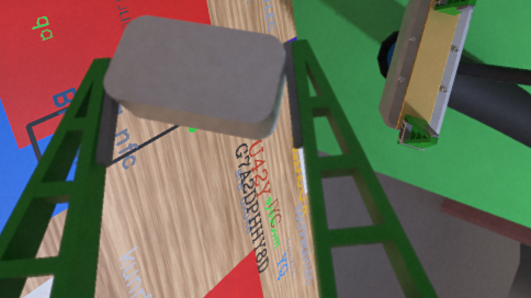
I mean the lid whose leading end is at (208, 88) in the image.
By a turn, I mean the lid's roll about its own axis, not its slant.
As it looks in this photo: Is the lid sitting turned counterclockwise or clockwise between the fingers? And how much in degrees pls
16° clockwise
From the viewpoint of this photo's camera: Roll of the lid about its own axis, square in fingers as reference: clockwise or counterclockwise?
clockwise
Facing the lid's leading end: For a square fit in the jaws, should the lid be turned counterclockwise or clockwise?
clockwise
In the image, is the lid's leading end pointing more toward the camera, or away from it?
away
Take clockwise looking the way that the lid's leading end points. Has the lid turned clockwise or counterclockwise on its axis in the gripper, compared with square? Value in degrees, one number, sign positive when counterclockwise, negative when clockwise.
-16
